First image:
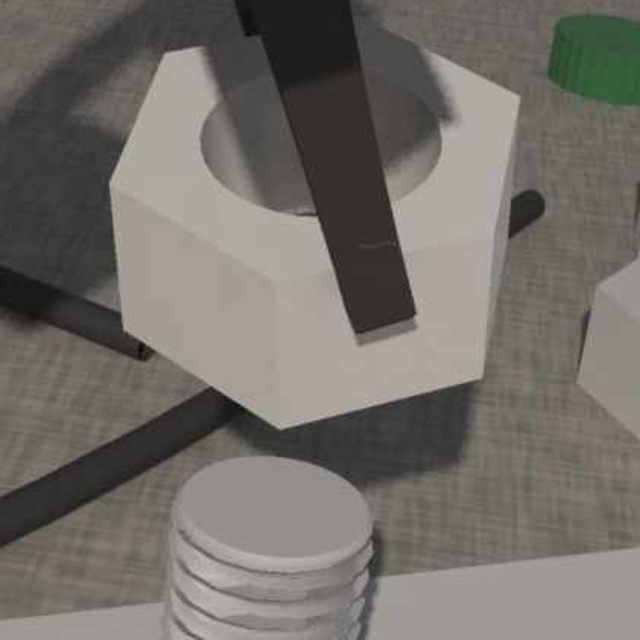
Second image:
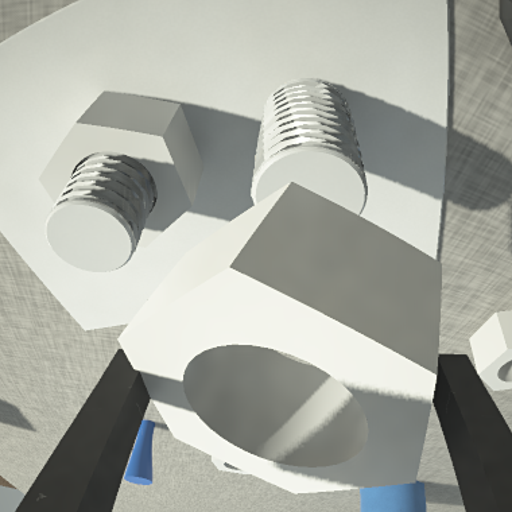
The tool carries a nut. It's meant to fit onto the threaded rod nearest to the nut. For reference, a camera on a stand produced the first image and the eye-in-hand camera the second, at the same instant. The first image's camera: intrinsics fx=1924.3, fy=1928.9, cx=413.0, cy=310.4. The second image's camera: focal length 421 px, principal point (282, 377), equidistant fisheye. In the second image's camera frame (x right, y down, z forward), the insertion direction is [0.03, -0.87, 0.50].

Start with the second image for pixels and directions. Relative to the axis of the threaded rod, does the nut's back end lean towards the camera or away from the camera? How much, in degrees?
Towards, 11 deg
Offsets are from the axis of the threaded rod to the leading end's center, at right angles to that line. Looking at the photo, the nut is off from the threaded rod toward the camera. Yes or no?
No
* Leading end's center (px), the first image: (321, 285)
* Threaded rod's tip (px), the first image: (275, 504)
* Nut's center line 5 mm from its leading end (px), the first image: (321, 251)
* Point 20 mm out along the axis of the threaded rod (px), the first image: (296, 352)
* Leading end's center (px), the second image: (312, 312)
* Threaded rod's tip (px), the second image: (310, 197)
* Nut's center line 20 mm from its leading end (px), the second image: (272, 413)
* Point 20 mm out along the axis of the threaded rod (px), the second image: (312, 267)
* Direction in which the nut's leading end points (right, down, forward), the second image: [0.30, -0.73, 0.61]
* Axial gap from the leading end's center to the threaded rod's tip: 28.4 mm
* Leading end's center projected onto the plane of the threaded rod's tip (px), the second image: (309, 204)
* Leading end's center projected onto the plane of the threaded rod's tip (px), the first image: (291, 505)
